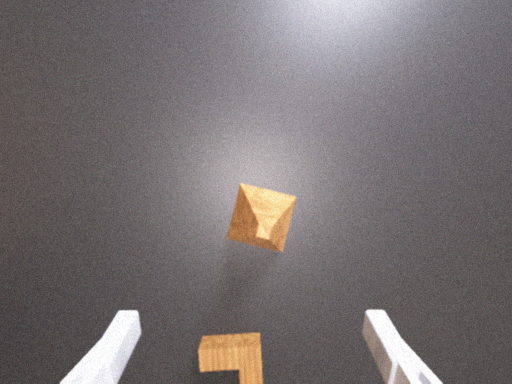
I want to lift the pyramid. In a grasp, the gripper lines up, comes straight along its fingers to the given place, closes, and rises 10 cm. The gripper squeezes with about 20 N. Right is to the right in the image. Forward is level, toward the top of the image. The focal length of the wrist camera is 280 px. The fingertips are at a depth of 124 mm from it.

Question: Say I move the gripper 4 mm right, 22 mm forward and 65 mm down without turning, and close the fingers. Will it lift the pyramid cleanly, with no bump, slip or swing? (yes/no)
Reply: yes

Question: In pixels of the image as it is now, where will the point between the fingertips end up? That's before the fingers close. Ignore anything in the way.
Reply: (259, 239)
